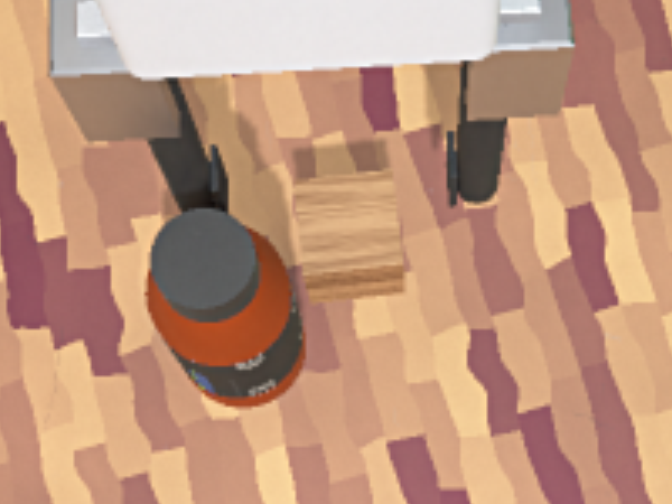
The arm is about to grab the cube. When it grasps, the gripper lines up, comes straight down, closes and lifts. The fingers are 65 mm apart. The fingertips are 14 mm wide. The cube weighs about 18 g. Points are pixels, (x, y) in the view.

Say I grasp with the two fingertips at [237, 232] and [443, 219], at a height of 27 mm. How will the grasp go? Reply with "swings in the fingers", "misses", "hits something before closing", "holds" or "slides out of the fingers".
holds
